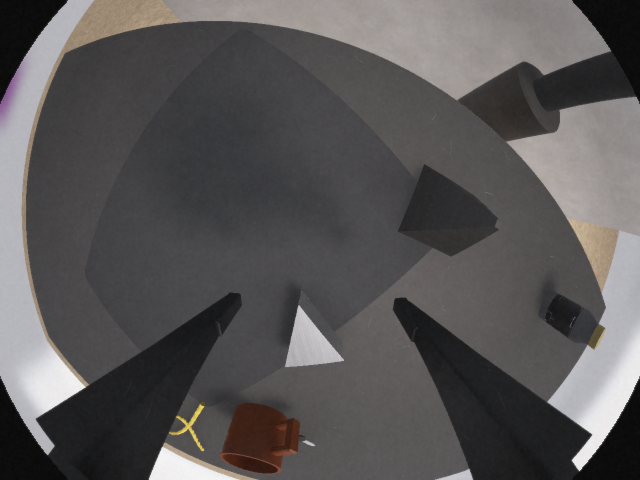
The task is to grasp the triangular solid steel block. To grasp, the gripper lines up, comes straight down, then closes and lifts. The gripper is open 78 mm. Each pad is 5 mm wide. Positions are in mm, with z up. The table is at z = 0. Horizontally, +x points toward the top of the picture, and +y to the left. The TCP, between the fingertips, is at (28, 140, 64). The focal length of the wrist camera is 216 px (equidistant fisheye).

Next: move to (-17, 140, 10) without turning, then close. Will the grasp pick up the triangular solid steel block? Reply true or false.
true

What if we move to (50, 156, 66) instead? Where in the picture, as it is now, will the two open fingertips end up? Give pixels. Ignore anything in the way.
(206, 257) and (366, 264)
